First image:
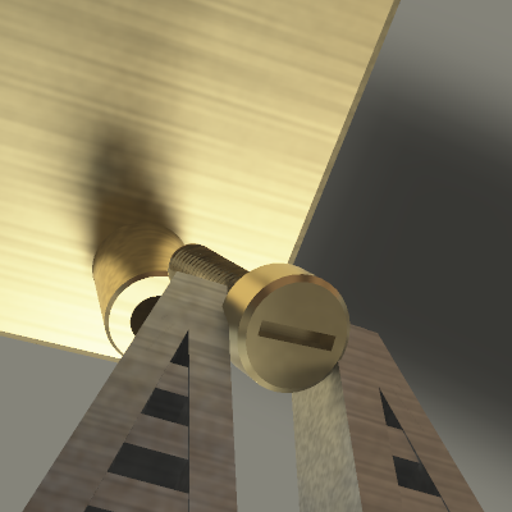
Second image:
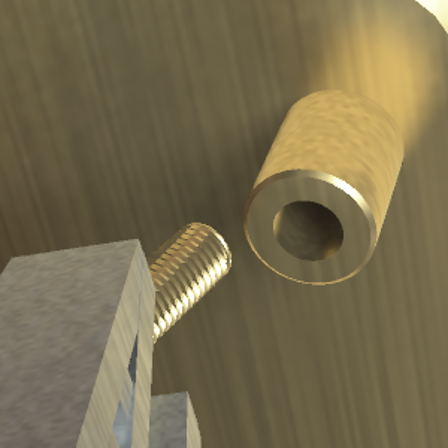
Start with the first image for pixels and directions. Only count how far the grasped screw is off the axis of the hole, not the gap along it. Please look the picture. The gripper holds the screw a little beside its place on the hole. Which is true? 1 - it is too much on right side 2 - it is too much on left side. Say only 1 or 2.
1
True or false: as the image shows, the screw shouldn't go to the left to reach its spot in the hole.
False
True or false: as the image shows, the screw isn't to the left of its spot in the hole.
True
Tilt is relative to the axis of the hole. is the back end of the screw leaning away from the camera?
no
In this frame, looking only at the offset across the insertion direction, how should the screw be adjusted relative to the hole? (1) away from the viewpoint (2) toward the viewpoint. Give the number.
1
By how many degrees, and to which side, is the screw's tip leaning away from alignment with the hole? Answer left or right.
13 degrees, left
